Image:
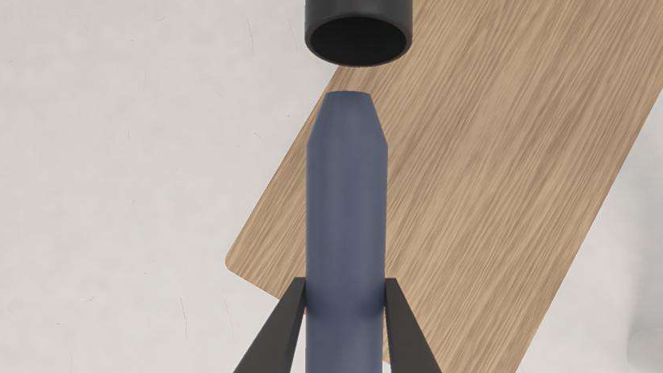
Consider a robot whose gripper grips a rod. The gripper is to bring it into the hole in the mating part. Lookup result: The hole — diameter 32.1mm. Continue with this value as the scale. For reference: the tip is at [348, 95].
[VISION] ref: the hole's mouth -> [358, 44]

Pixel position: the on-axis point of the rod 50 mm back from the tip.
[346, 224]

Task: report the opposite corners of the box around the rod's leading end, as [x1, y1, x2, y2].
[325, 90, 370, 99]

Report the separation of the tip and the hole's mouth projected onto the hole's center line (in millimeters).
10.7 mm

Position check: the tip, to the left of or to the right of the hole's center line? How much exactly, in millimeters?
Left, 3.5 mm

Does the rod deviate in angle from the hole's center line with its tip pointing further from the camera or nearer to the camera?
Nearer

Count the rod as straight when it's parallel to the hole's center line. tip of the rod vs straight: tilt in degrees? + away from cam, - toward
-10°

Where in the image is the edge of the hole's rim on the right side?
[406, 45]

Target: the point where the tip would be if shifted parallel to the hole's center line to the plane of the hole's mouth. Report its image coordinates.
[348, 68]

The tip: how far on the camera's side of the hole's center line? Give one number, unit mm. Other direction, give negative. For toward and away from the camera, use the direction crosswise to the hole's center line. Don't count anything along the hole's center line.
-18.1

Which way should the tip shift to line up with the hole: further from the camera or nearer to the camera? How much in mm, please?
Nearer, 18.1 mm
